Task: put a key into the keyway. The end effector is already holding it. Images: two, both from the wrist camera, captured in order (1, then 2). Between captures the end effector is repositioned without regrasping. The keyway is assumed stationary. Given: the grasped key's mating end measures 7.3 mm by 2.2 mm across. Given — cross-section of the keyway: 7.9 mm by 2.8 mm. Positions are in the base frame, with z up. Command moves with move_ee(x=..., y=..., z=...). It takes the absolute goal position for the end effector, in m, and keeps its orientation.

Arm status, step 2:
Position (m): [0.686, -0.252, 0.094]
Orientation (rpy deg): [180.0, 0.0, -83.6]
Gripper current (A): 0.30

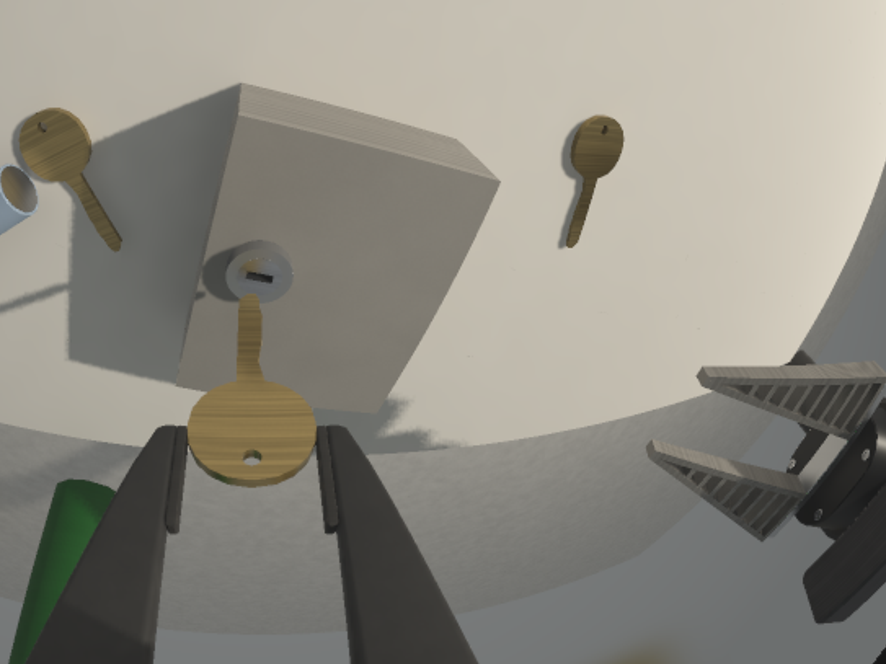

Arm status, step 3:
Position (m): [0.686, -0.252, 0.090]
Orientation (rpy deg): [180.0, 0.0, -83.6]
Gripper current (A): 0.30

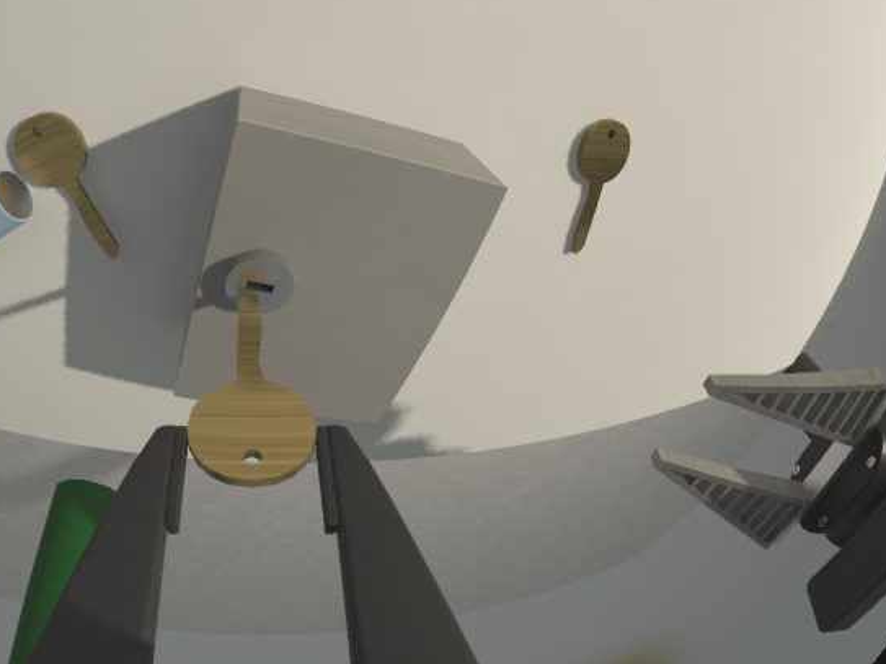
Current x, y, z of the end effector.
[0.686, -0.252, 0.090]
